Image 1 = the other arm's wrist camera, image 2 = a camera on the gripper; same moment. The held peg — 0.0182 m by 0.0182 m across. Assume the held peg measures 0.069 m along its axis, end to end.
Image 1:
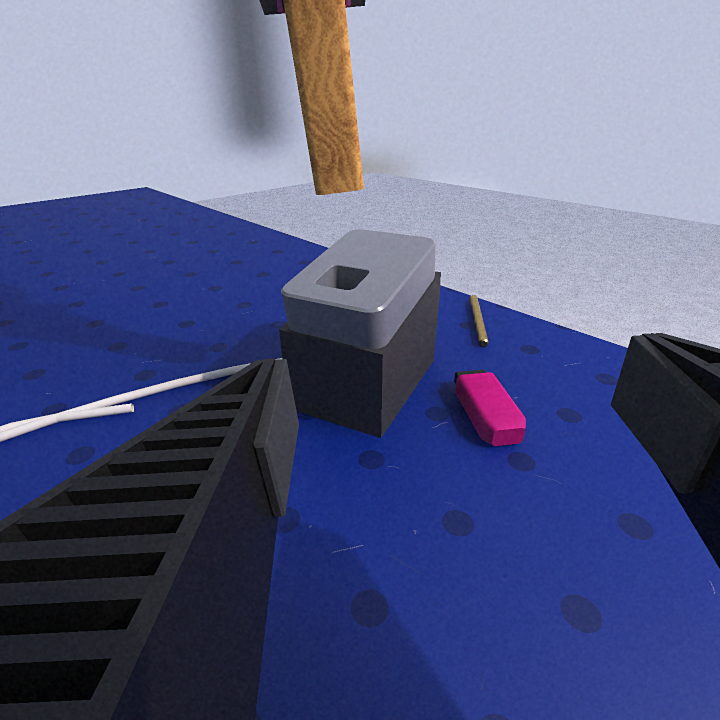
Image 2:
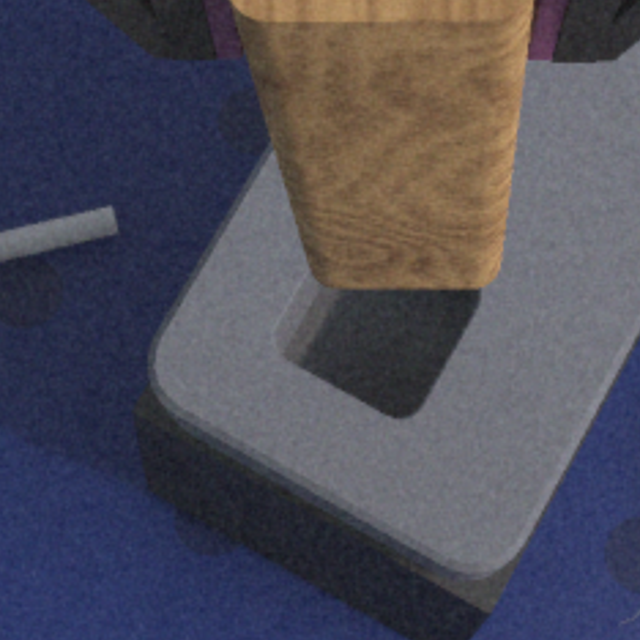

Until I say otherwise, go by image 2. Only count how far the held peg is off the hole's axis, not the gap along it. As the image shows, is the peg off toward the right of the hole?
Yes
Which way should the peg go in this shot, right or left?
It should go left.
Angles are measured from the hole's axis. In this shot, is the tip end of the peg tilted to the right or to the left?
It's tilted to the right.
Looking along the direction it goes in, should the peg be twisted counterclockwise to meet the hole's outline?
No.
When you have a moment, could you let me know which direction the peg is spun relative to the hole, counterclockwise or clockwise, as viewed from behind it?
Counterclockwise
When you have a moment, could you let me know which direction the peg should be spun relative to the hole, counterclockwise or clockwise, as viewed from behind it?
Clockwise
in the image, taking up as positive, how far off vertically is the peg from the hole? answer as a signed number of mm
+5 mm
